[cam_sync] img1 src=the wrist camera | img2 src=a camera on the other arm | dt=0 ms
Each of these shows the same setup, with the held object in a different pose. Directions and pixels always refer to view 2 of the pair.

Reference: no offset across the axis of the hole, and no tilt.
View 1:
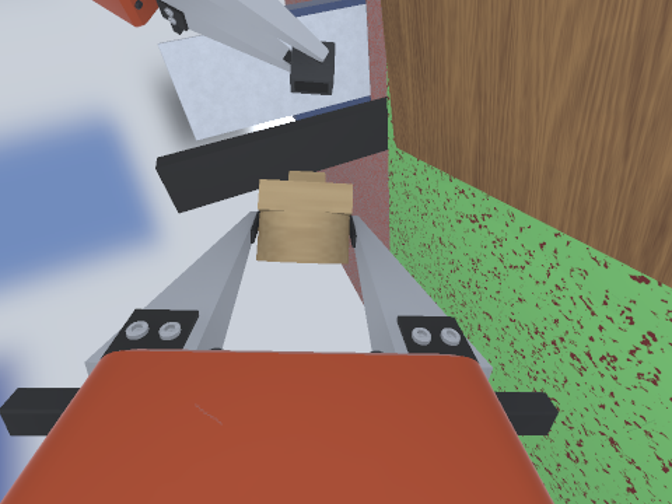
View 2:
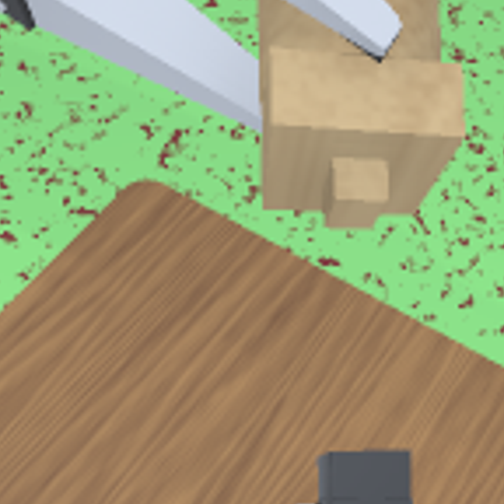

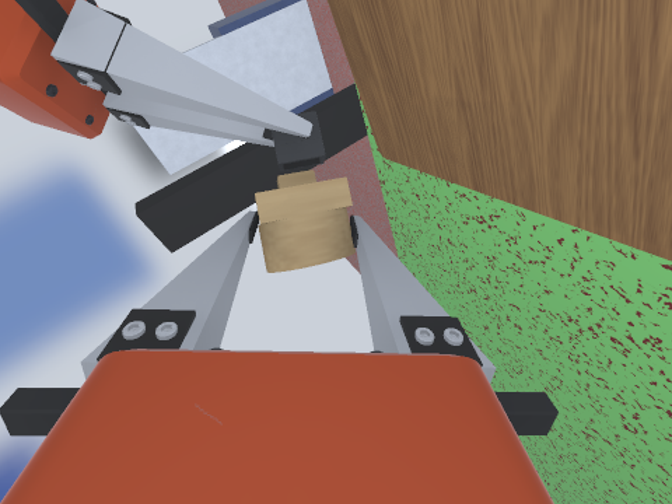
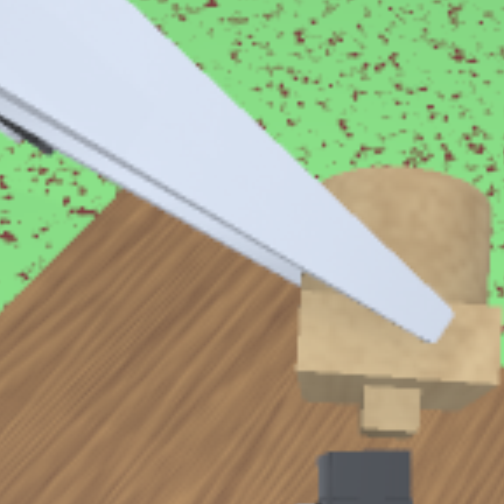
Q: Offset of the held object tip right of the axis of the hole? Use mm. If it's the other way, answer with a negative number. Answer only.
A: 5.3

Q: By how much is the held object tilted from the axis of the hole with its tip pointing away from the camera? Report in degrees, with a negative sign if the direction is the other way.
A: -1

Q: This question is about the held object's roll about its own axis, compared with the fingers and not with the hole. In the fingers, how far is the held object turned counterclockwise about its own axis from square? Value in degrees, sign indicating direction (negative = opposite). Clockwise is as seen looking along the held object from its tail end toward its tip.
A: -8

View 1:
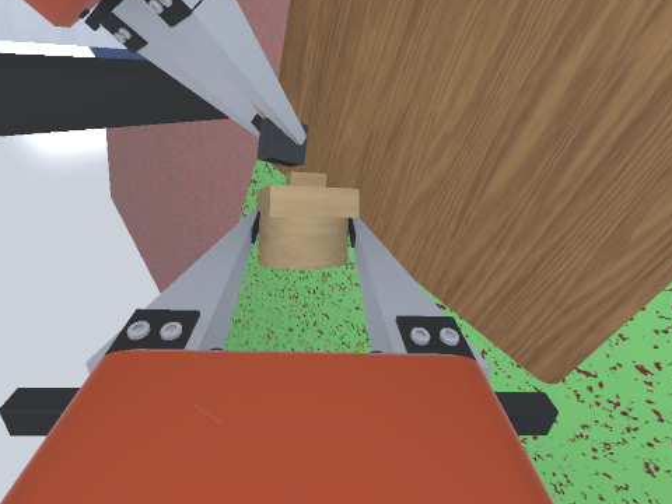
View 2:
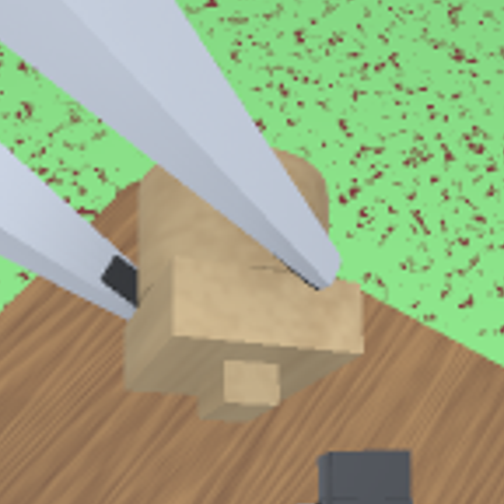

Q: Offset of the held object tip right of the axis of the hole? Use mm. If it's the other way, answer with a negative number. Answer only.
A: -25.1

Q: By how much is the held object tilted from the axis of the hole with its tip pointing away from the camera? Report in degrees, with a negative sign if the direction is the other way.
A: -6

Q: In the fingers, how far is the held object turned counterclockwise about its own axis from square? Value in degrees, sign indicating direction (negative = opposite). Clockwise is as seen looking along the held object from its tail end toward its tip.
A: -18

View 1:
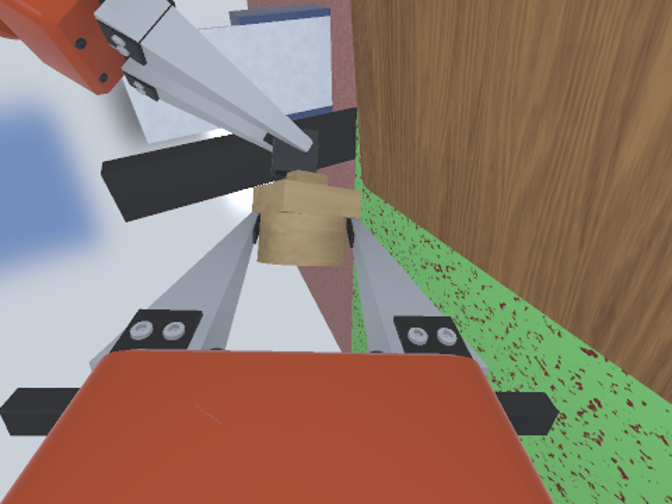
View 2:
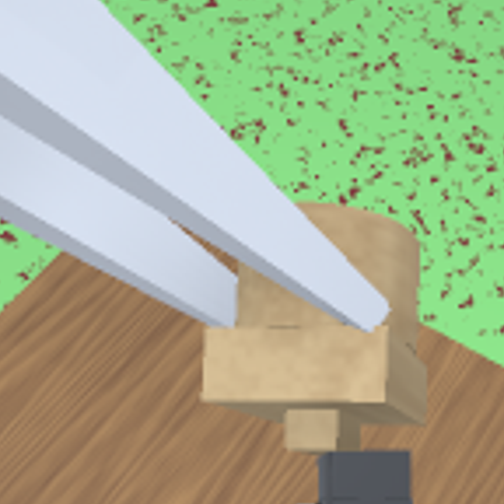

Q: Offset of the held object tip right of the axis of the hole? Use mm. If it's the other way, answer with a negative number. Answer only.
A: -7.9

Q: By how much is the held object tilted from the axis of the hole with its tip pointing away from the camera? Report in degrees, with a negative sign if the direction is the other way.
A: -1

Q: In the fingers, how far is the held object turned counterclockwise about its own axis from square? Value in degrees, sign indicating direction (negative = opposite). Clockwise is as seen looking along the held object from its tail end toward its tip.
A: -31
